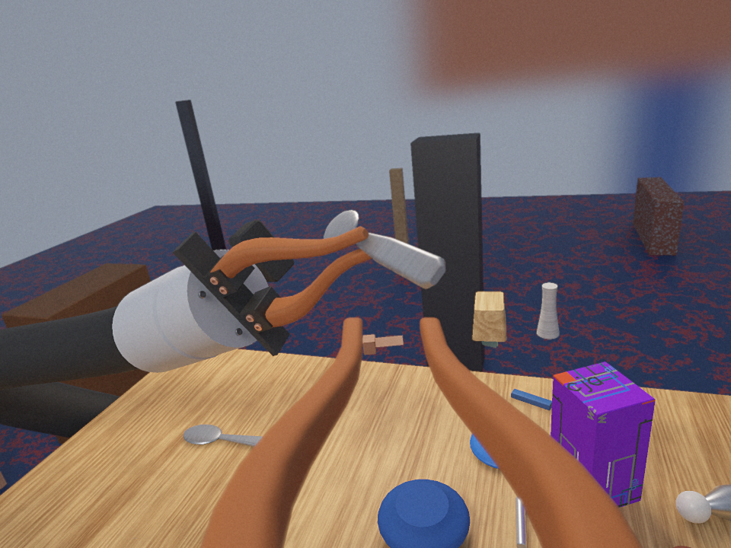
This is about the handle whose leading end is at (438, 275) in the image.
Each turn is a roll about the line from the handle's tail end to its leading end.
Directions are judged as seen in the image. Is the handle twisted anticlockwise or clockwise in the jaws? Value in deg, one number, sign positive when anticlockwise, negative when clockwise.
14

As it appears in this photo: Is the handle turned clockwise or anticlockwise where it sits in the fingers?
anticlockwise
